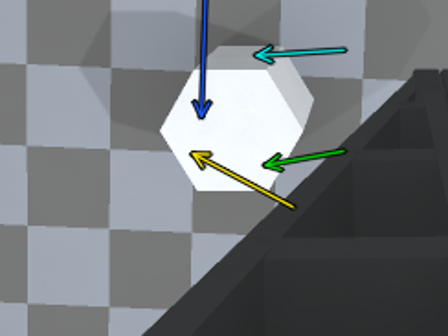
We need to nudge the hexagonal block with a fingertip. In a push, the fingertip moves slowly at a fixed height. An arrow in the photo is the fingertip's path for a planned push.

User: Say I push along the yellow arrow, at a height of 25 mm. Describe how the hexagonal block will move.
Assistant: It slides, and turns clockwise by about 45° (seen from above).
